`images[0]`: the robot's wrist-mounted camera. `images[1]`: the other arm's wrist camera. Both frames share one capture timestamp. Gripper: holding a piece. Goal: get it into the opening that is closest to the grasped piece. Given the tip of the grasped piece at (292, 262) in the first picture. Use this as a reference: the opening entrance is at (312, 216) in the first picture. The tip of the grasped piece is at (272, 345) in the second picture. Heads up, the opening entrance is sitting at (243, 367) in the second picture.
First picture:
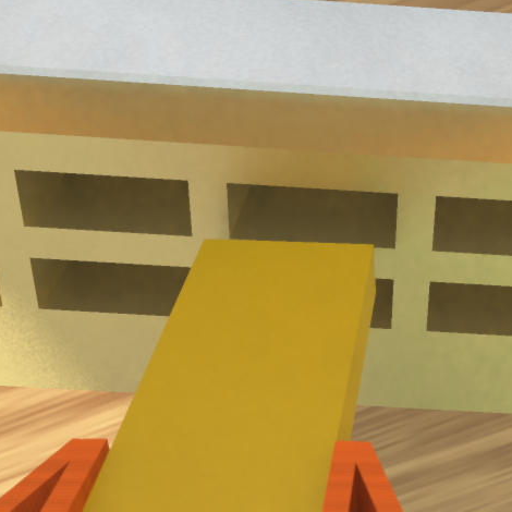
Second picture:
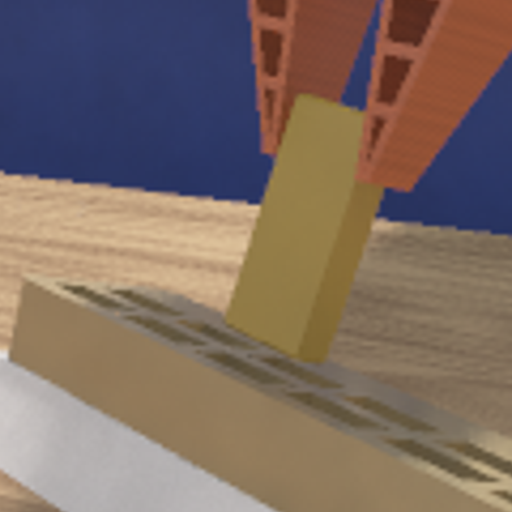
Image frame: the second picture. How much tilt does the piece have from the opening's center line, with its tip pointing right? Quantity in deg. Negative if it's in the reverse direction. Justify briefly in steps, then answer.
Tip at (272, 345)
30 mm back along its center line: (323, 193)
If it were straight, that would be at (309, 190)
The difference has a component of 14.4 px right
At about 5.38 px/mm, that's 14.4 / 5.38 = 2.7 mm
Its back end leans asin(2.7 / 30) = 5° that way, so its tip points left
Final answer: -5
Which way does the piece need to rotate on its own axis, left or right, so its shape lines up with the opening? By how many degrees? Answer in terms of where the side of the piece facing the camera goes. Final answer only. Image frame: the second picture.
left, 3 deg
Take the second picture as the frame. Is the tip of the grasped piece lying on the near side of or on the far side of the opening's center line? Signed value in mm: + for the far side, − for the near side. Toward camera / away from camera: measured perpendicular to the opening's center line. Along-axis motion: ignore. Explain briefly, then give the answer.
The second picture: tip at (272, 345), opening at (243, 367)
The first picture: tip at (292, 262), opening at (312, 216)
Let g be the gap along the axis, d the offset away from the second picture's camera, and s the offset to the right in the second picture
s ≈ 4.4 mm
In the second picture it looks 5.3 mm out along the axis: 0.98 g + 0.18 d = 5.3
In the first picture it looks -1.0 mm across the axis (right is positive): 0.89 d - 0.46 s = -1.0
Solving: g = 5.2 mm, d = 1.2 mm
Final answer: 1.2
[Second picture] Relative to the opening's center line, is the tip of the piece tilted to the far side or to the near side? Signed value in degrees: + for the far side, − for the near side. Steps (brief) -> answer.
If it were straight, the piece would be seen about 81° from end-on
It's seen about 82° from end-on
Its back end leans 82 - 81 = 1° to the far side, so its tip points to the near side
Final answer: -1
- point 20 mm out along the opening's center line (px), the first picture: (289, 304)
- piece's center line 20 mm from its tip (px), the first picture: (259, 371)
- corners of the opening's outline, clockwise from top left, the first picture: (226, 182), (398, 193), (395, 248), (229, 238)
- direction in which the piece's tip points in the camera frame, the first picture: [0.05, -0.56, 0.83]
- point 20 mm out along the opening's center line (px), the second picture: (267, 265)
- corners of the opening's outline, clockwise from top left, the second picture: (192, 350), (227, 353), (296, 385), (261, 383)
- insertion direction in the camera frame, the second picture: [-0.21, 0.94, 0.27]
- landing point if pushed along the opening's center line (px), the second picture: (266, 371)
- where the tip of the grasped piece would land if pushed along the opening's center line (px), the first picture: (298, 241)
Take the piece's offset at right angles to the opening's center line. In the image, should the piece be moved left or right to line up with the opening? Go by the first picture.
Right
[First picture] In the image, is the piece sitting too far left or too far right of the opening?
Left
